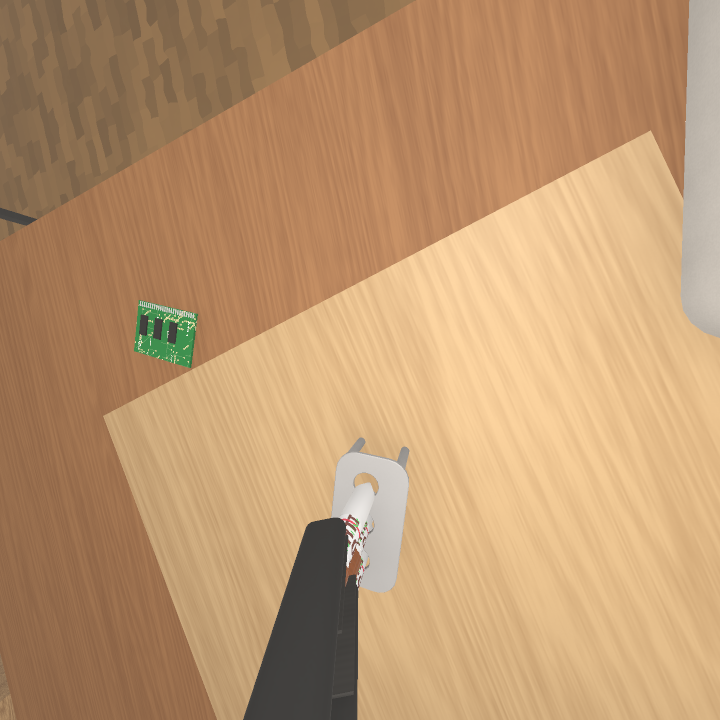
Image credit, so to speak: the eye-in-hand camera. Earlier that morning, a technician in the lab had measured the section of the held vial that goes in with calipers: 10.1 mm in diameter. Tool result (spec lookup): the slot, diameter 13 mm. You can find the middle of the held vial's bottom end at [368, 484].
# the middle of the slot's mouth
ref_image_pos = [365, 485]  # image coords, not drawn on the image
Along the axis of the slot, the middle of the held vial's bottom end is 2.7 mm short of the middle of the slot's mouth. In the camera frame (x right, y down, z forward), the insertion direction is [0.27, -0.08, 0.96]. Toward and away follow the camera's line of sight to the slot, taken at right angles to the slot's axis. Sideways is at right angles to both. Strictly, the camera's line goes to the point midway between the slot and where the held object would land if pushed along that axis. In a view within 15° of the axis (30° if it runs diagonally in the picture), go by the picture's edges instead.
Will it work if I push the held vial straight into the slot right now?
Not yet. Shift the held vial 1.2 mm left and 2.9 mm to the far side. Then guide it straight in.
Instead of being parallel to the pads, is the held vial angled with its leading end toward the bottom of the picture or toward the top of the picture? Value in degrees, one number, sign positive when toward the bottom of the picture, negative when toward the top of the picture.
-1
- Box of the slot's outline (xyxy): [353, 473, 378, 498]
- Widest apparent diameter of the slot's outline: 27 px
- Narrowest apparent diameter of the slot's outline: 23 px
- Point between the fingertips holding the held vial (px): [331, 559]
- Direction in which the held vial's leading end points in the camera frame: [0.27, -0.08, 0.96]
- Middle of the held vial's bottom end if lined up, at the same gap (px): [364, 488]
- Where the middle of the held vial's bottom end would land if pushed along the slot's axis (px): [370, 482]
